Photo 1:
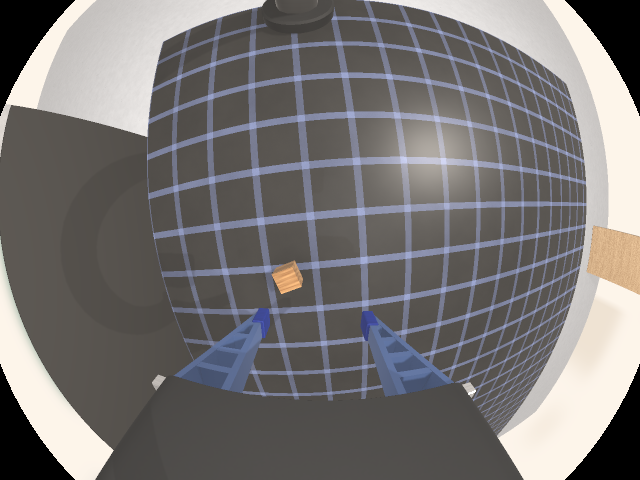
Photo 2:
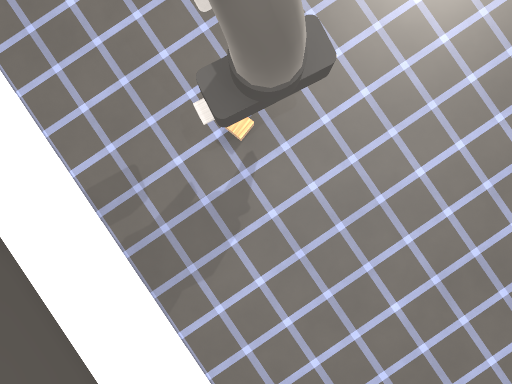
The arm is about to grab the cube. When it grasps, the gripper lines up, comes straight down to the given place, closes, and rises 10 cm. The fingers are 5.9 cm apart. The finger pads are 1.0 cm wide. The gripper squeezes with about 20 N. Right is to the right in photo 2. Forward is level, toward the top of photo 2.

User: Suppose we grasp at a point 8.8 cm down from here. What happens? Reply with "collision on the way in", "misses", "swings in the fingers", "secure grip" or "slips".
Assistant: collision on the way in
